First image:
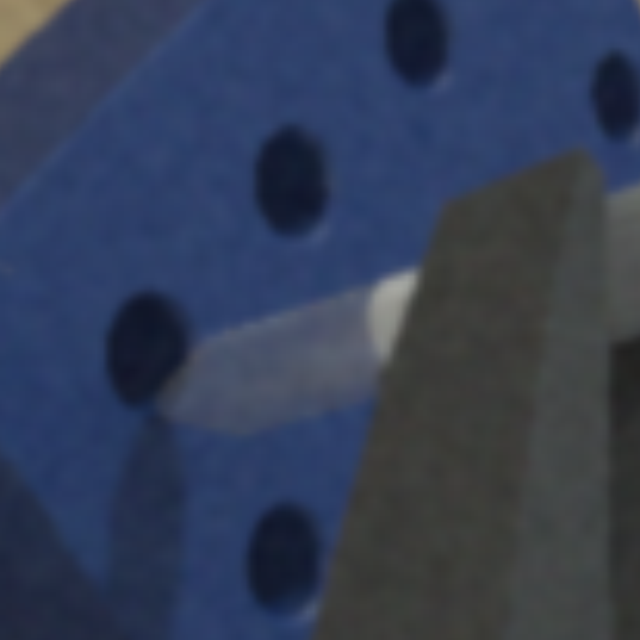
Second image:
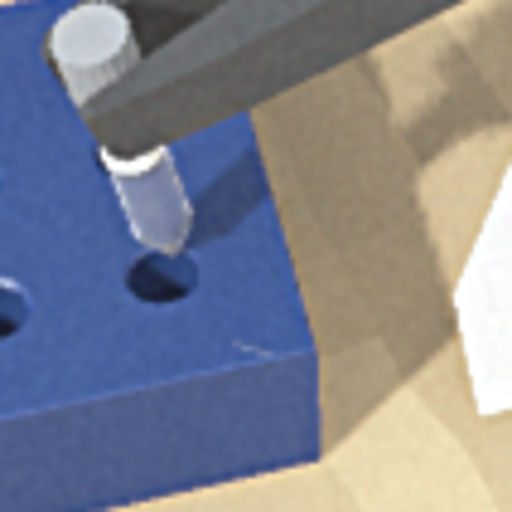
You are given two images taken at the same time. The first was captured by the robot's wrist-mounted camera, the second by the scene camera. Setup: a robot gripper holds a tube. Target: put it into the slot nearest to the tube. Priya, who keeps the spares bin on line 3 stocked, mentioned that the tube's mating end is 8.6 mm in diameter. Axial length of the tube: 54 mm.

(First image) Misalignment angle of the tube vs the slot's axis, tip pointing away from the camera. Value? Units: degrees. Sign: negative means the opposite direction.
-5
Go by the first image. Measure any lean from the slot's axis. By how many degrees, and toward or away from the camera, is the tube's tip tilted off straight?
5 degrees, toward the camera.
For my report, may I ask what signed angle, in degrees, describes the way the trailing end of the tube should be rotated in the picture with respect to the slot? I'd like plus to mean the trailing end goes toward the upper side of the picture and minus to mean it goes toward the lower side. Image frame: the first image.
-10°
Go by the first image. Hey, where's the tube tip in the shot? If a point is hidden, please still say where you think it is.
(164, 405)
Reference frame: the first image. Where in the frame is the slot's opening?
(153, 357)
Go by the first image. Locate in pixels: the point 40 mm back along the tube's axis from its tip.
(543, 289)
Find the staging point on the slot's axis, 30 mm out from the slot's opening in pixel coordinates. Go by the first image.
(417, 337)
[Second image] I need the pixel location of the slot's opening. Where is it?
(163, 273)
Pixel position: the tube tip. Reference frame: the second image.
(173, 249)
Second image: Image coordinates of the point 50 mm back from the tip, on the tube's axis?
(96, 51)
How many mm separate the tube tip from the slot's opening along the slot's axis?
0 mm
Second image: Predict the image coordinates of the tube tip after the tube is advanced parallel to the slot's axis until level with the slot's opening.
(173, 251)
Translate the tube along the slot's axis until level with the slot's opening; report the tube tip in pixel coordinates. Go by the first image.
(161, 405)
